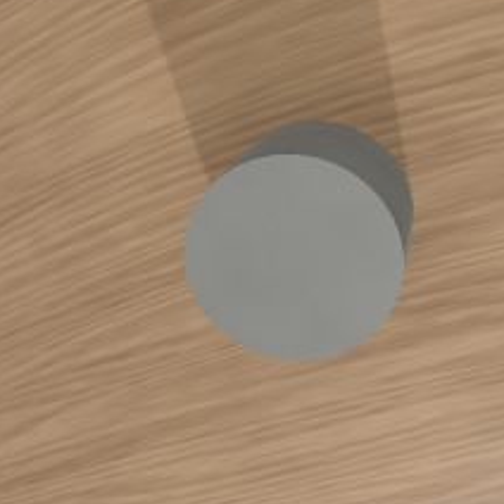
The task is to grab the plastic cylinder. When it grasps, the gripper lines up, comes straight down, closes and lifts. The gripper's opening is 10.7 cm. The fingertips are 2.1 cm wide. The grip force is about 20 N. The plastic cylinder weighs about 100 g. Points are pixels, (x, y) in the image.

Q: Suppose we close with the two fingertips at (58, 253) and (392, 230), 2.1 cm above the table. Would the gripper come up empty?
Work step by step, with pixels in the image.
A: Way in: a finger hits the plastic cylinder at (389, 251).
Answer: Yes
